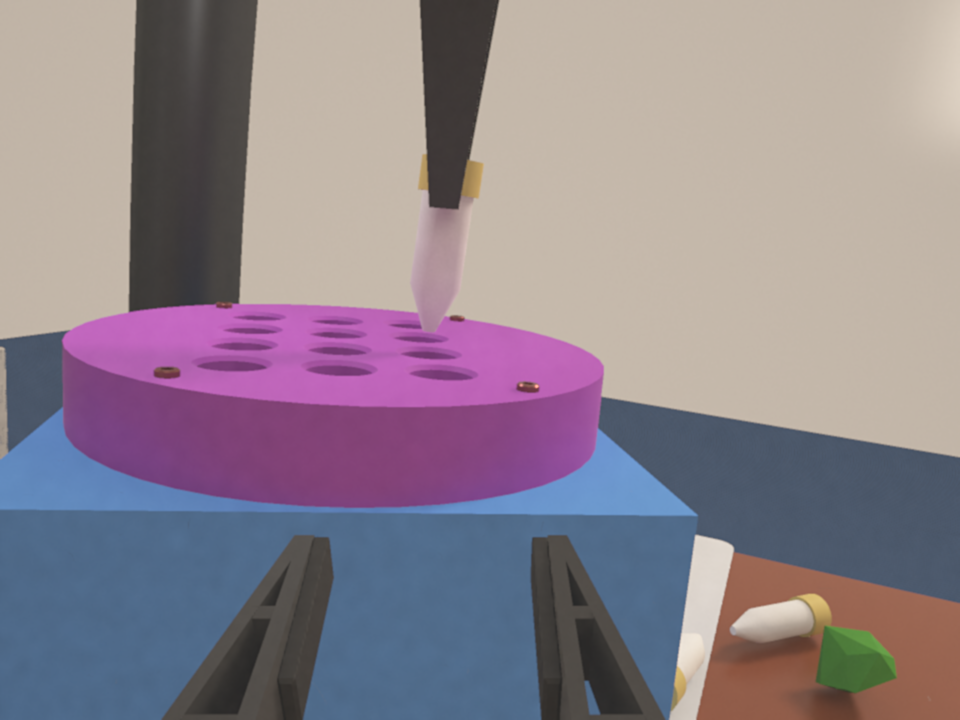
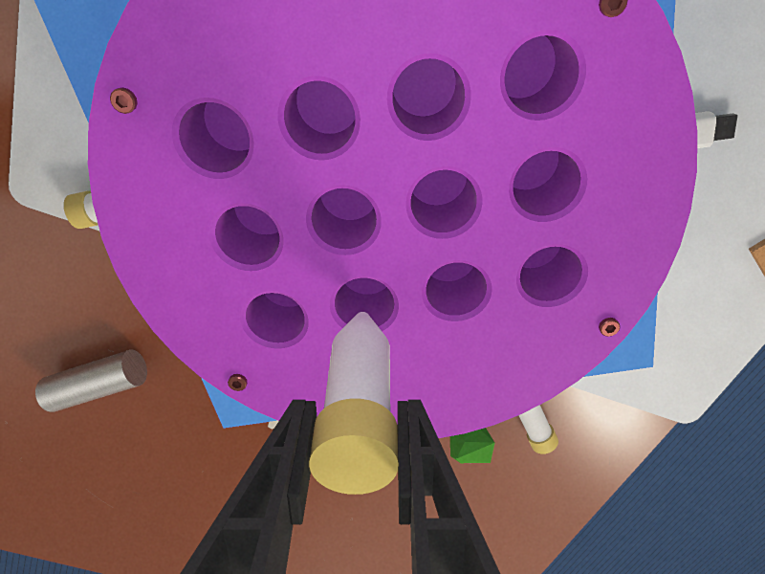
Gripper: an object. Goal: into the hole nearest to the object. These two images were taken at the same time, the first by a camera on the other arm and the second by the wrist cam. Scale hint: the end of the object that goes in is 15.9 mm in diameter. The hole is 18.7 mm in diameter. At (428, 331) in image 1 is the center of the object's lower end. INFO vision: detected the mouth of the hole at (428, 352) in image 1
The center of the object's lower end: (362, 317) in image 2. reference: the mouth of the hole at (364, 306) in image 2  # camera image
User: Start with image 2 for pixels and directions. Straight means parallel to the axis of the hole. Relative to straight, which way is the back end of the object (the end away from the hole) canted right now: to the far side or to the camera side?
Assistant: Far side
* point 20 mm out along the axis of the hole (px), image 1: (433, 290)
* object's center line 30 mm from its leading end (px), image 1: (442, 236)
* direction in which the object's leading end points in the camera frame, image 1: [-0.15, 0.97, 0.18]
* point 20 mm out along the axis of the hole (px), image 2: (361, 344)
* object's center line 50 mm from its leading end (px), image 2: (354, 451)
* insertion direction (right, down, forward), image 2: [0.00, -0.48, 0.88]
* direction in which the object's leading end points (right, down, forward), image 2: [-0.01, -0.54, 0.84]
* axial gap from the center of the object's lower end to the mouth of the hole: 7 mm
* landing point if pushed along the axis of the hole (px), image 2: (363, 305)
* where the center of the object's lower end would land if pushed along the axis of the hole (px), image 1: (427, 352)
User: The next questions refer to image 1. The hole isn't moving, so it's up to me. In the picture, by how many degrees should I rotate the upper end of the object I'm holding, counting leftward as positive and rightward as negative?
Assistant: 4°
